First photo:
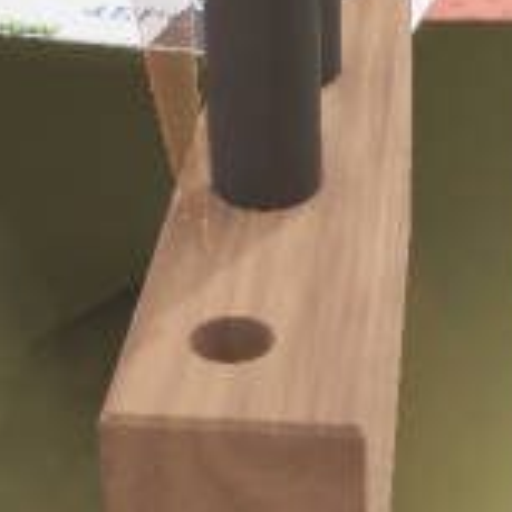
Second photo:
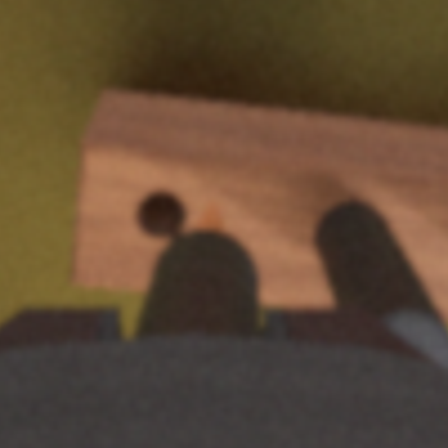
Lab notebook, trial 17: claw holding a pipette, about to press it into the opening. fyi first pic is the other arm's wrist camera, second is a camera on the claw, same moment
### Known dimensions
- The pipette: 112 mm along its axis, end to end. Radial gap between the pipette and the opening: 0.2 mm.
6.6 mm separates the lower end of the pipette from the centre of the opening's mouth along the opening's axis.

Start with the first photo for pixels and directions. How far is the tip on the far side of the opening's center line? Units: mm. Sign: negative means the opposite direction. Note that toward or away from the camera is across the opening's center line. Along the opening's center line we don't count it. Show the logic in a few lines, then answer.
The first photo: tip at [200, 248], opening at [231, 339]
The second photo: tip at [212, 207], opening at [161, 215]
Let g be the gap along the axis, d the offset away from the first photo's camera, and s the offset to the right in the first photo
s ≈ -3.2 mm
In the first photo it looks 11.0 mm out along the axis: 0.85 g + 0.53 d = 11.0
In the second photo it looks 9.6 mm across the axis (right is positive): 0.99 d + 0.15 s = 9.6
Solving: g = 6.6 mm, d = 10.2 mm
Answer: +10.2
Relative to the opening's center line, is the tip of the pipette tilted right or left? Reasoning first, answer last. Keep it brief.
Tip at [200, 248]
20 mm back along its center line: [177, 100]
If it were straight, that would be at [193, 96]
The difference has a component of 15.7 px left
At about 8.61 px/mm, that's 15.7 / 8.61 = 1.8 mm
Its rear end leans asin(1.8 / 20) = 5° that way, so its tip points right
Answer: right
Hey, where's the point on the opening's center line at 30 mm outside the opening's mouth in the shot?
[222, 105]
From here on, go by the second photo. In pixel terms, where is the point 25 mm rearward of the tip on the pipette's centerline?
[209, 236]
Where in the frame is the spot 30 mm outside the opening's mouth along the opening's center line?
[156, 266]
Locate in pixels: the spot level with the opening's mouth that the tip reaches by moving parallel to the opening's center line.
[212, 197]
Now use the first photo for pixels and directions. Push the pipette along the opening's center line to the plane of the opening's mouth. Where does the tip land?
[202, 295]
